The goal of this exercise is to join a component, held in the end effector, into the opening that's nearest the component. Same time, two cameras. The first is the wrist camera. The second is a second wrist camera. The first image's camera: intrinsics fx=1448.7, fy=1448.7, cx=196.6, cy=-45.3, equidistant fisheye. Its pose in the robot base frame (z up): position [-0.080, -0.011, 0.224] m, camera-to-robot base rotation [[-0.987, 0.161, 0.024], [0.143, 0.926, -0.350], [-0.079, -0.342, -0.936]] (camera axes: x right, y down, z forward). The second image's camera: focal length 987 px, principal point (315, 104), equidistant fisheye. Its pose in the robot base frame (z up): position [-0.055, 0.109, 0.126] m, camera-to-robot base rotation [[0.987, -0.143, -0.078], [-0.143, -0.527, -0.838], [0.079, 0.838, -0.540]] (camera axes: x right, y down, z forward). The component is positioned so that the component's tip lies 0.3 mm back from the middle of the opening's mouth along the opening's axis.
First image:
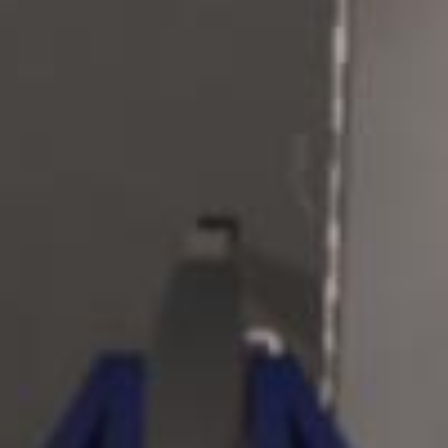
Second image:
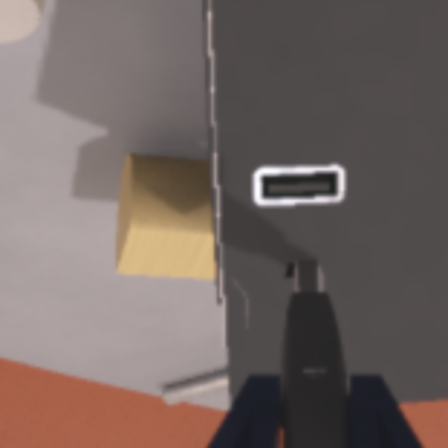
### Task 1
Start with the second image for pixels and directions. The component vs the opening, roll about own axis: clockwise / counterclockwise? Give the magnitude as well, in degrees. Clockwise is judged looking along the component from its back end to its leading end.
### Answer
Hard to tell from this view: somewhere between 13° clockwise and 16° counterclockwise. A closer look or another angle would help.
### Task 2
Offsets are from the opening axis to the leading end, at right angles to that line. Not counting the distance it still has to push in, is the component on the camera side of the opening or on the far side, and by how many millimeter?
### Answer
On the camera side, 0.9 mm.
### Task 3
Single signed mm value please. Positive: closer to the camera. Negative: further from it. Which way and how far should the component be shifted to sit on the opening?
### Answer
-0.9
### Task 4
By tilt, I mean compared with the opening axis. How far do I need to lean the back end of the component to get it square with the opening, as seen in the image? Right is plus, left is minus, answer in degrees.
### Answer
4°
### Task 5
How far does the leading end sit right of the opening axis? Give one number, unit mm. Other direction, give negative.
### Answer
1.4
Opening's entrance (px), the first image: (219, 229)
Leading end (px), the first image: (207, 238)
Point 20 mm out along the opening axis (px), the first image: (203, 305)
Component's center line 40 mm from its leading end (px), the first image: (195, 413)
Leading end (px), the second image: (307, 265)
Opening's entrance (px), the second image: (299, 270)
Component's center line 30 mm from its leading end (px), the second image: (313, 388)
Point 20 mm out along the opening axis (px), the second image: (311, 347)
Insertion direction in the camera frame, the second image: [-0.10, -0.43, 0.90]
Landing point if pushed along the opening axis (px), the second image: (307, 264)
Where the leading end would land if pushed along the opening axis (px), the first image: (207, 237)
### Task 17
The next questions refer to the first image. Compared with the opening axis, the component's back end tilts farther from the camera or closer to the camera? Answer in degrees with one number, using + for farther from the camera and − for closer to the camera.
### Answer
-1
